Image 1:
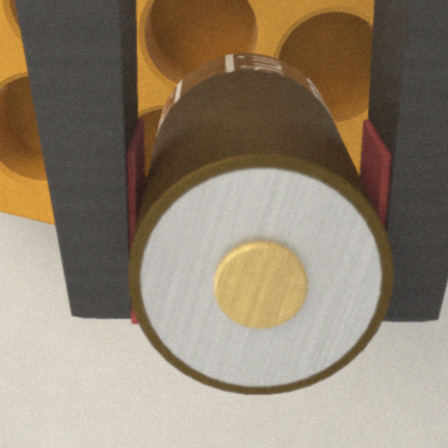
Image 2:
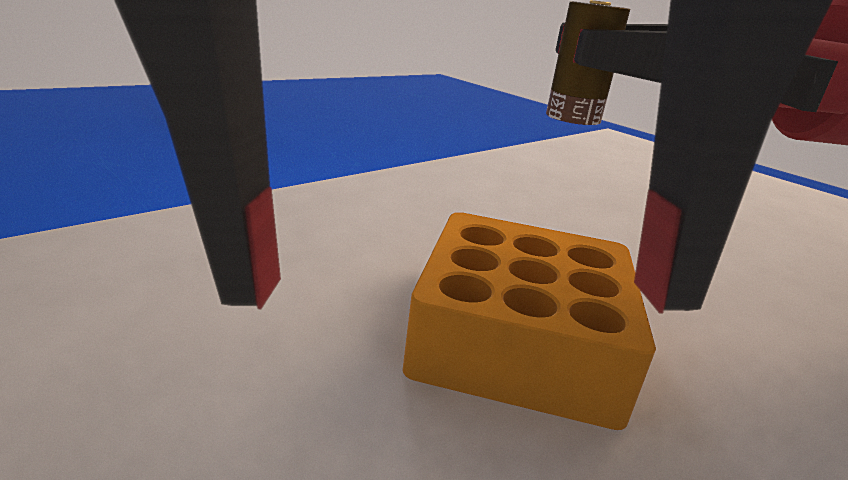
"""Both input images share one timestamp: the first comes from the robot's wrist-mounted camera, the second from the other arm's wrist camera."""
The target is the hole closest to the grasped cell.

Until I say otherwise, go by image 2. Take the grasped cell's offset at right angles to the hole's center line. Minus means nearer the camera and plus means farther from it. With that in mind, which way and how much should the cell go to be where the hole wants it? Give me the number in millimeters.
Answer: +7.6 mm
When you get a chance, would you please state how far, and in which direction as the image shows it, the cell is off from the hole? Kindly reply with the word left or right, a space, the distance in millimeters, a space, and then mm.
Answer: right 2.0 mm
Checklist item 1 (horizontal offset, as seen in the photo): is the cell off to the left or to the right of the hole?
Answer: Right
